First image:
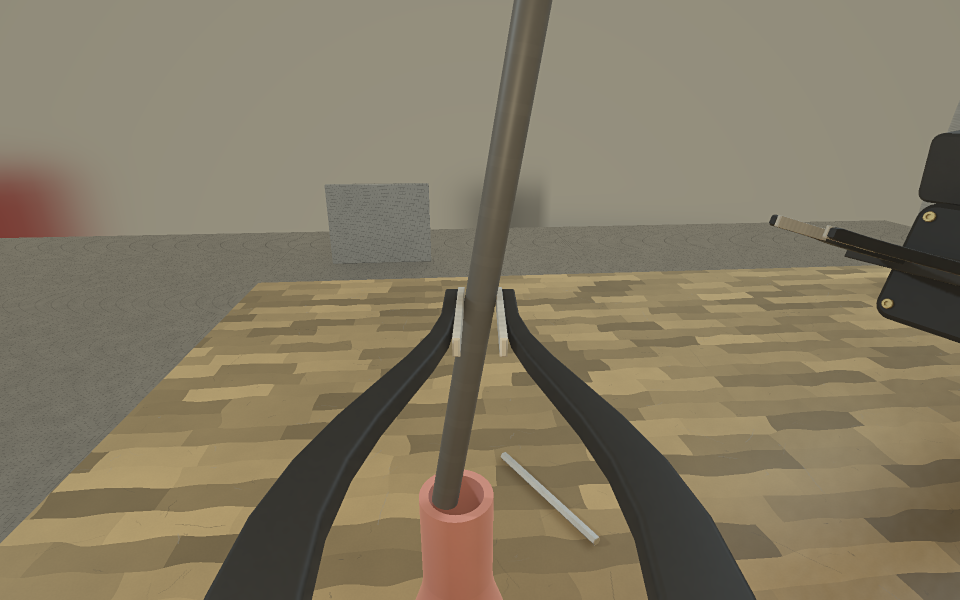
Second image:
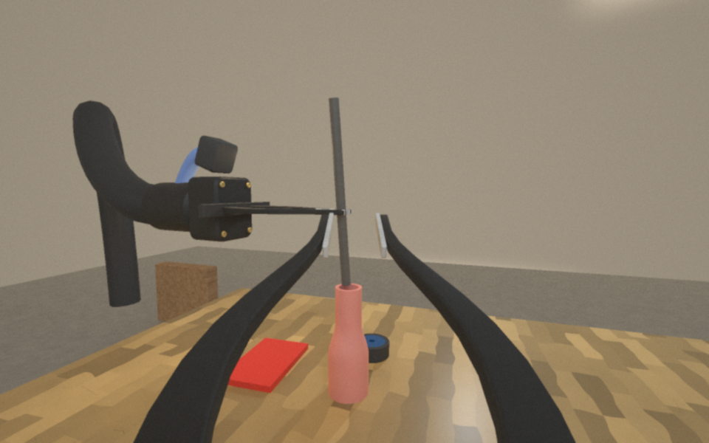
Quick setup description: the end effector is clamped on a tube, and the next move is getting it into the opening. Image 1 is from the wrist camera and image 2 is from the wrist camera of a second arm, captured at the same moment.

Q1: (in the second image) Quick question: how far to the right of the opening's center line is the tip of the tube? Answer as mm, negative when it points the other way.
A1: -2.1
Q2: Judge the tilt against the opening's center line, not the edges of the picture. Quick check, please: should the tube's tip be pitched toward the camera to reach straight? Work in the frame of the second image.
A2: Yes
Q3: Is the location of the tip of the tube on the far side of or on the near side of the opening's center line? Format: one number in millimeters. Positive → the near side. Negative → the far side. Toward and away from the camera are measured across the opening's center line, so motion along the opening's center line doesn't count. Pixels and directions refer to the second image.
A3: -4.4
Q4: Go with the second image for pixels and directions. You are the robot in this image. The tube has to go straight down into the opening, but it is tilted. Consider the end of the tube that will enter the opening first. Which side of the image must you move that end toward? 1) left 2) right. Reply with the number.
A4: 1
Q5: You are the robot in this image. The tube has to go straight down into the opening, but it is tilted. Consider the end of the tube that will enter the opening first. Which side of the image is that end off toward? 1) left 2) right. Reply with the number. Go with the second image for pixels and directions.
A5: 2
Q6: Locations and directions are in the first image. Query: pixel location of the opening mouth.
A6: (456, 494)
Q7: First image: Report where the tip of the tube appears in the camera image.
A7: (444, 499)
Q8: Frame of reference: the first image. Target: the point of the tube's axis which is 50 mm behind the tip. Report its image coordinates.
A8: (471, 349)
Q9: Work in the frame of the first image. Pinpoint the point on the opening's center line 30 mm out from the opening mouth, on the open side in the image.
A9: (454, 409)
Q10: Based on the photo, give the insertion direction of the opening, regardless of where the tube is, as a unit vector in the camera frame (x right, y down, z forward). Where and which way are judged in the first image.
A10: [0.00, 0.93, 0.36]
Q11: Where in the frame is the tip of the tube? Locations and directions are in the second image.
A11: (346, 284)
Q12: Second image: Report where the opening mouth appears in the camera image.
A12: (348, 287)
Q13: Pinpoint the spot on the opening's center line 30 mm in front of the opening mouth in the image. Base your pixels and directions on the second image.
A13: (348, 252)
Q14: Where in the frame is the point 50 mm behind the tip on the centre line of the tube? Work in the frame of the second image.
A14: (342, 228)
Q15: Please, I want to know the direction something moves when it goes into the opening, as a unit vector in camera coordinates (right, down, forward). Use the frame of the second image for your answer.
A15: [0.00, 1.00, 0.09]
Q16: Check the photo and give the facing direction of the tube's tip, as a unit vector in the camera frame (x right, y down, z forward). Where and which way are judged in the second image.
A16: [0.05, 0.97, 0.24]
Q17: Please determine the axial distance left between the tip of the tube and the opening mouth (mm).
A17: 1.2 mm
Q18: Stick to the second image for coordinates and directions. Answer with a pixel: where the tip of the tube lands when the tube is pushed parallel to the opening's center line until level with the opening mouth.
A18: (346, 285)
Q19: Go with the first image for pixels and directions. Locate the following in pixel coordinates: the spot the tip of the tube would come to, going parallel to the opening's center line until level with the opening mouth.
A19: (445, 503)
